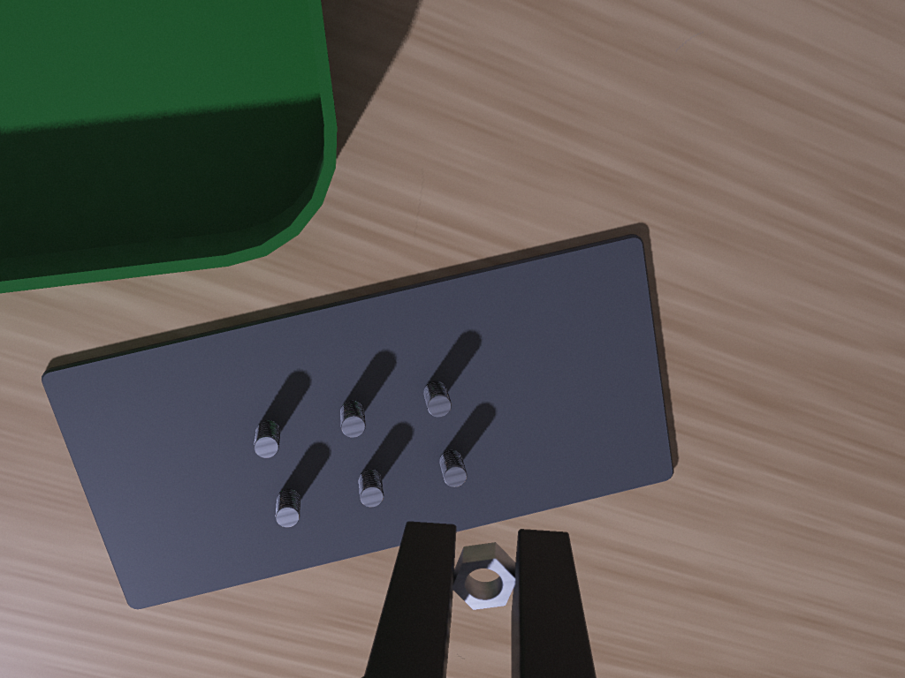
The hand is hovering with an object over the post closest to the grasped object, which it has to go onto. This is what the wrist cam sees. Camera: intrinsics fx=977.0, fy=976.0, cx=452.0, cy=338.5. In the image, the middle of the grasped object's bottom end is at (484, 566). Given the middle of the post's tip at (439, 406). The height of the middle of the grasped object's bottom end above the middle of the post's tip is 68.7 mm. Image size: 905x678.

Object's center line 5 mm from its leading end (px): (484, 584)
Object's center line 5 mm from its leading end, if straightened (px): (489, 583)
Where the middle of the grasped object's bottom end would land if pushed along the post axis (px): (439, 406)
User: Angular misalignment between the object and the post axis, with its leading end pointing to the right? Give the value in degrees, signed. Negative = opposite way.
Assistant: +10.6
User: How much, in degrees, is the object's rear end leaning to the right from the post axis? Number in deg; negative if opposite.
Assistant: -10.6
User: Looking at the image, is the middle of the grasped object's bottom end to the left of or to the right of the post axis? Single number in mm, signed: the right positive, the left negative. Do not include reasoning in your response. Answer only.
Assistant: 0.0
